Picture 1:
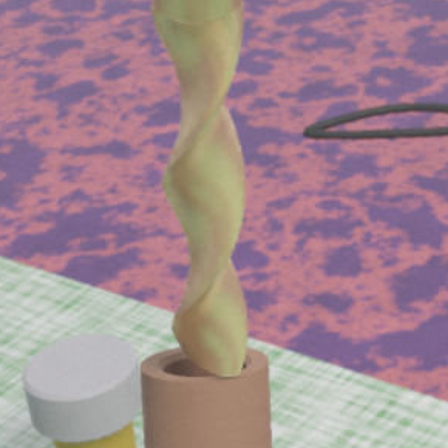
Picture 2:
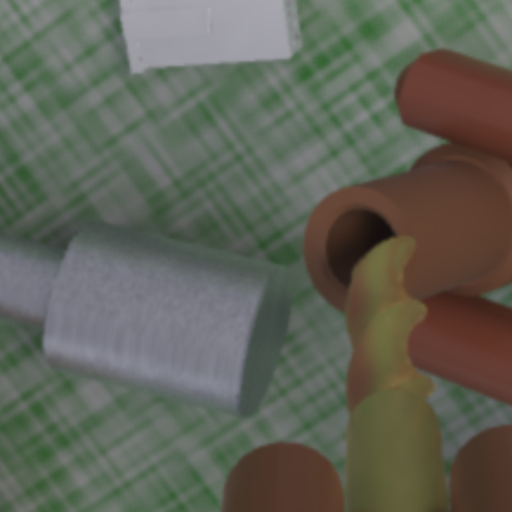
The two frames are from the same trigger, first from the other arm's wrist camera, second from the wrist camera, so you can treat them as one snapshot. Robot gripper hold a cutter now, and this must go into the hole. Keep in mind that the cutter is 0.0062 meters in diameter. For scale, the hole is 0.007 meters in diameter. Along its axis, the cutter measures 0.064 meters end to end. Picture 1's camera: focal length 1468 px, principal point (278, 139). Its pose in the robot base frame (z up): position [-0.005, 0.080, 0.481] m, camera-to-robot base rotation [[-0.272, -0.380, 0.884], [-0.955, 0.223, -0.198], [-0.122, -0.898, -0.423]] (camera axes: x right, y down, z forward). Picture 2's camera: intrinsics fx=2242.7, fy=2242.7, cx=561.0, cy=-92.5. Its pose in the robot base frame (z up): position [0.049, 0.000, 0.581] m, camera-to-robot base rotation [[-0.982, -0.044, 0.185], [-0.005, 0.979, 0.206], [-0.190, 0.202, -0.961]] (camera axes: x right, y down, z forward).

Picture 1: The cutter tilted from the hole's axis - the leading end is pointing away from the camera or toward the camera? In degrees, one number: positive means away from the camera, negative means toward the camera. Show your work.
If it were straight, the cutter would be seen about 74° from end-on
It's seen about 41° from end-on
Its back end leans 74 - 41 = 33° toward the camera, so its leading end points away from the camera
Answer: 33
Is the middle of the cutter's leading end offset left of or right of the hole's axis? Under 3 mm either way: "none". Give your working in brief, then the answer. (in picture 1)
Leading end at (210, 356), hole at (204, 362)
Gap along the axis ≈ 1.4 mm
Pushed straight in, it lands at (211, 373)
Its miss has a component of 6.3 px right
Scale that way ≈ 12.08 px/mm
Offset = 6.3 / 12.08 = 0.5 mm
Answer: none
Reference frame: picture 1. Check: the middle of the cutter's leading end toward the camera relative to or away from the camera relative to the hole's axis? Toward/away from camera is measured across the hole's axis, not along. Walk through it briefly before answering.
Picture 1: leading end at (210, 356), hole at (204, 362)
Picture 2: leading end at (383, 261), hole at (359, 251)
Let g be the gap along the axis, d the offset away from picture 1's camera, and s the offset to the right in picture 1
s ≈ 0.5 mm
In picture 1 it looks 0.4 mm out along the axis: 0.96 g + 0.29 d = 0.4
In picture 2 it looks 1.3 mm across the axis (down is positive): -0.56 d - 0.83 s = 1.3
Solving: g = 1.3 mm, d = -3.1 mm
Answer: toward
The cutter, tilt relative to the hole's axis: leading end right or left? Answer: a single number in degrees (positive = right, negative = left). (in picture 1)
0
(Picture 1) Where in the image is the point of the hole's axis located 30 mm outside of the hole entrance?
(188, 4)
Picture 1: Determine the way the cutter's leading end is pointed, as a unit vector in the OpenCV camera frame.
[0.00, 0.76, 0.65]
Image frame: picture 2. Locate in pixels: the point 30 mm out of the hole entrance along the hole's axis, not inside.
(138, 322)
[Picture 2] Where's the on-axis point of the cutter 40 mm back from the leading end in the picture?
(394, 459)
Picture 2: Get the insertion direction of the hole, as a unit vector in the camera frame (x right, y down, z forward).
[0.44, -0.03, 0.90]
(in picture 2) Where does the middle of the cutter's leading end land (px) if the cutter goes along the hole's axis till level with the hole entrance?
(392, 258)
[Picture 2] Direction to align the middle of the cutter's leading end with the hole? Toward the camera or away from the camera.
away
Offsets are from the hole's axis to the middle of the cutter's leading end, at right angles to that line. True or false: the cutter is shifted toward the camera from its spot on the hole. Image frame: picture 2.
True
